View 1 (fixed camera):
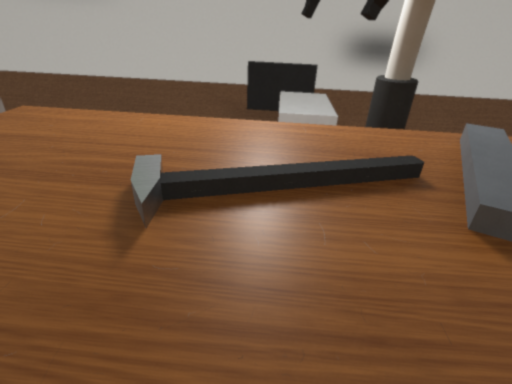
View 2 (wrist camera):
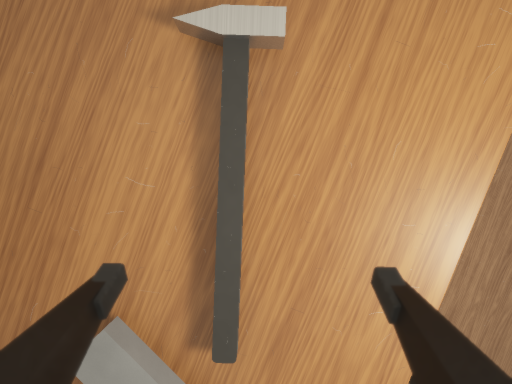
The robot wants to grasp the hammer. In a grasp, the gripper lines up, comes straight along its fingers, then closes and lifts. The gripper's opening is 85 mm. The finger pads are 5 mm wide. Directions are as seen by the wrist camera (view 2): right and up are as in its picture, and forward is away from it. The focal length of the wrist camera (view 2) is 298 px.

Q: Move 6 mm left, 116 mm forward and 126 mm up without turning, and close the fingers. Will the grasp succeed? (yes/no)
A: yes

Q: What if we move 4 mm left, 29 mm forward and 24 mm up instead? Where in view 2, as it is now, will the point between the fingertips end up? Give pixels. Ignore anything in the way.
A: [240, 200]

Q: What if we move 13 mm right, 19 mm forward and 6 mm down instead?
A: [280, 275]

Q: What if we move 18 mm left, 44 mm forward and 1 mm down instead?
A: [214, 251]

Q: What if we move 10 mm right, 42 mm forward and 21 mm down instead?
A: [271, 293]

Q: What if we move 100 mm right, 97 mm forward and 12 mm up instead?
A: [399, 216]

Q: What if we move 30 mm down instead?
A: [248, 359]

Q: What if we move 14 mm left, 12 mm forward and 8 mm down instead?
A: [212, 286]
